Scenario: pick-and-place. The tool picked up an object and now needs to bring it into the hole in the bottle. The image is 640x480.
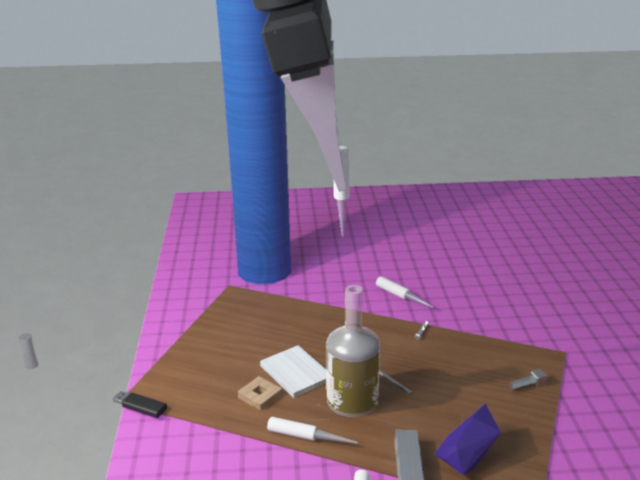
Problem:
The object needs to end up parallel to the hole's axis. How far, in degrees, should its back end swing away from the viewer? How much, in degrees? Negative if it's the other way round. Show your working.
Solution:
If it were straight, the object would be seen about 63° from end-on
It's seen about 58° from end-on
Its back end leans 63 - 58 = 5° toward the viewer, so its tip points away from the viewer
Answer: 5
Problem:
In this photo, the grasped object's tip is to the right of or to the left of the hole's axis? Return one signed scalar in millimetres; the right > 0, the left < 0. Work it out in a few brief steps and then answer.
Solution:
Tip at [342, 236], hole at [354, 289]
Gap along the axis ≈ 50.2 mm
Pushed straight in, it lands at [342, 287]
Its miss has a component of 11.4 px to the left
Scale that way ≈ 1.16 px/mm
Offset = 11.4 / 1.16 = 9.8 mm
Answer: -9.8
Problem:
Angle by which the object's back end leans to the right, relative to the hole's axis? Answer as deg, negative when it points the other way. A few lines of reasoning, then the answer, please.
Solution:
Tip at [342, 236]
50 mm back along its center line: [341, 183]
If it were straight, that would be at [343, 180]
The difference has a component of 1.7 px to the left
At about 1.25 px/mm, that's 1.7 / 1.25 = 1.4 mm
Its back end leans asin(1.4 / 50) = 2° that way, so its tip points to the right
Answer: -2
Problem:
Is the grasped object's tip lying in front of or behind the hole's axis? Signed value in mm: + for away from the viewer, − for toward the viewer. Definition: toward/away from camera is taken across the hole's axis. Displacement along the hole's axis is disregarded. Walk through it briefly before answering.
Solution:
Tip at [342, 236], hole at [354, 289]
Gap along the axis ≈ 50.2 mm
Pushed straight in, it lands at [342, 287]
Its miss has a component of 1.5 px away from the viewer
Scale that way ≈ 0.61 px/mm
Offset = 1.5 / 0.61 = 2.5 mm
Answer: 2.5
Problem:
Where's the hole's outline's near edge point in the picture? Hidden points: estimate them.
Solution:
[354, 292]
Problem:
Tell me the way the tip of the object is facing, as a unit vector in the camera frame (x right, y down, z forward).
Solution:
[0.04, 0.84, 0.54]
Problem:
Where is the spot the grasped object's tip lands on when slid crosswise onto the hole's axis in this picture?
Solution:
[354, 237]
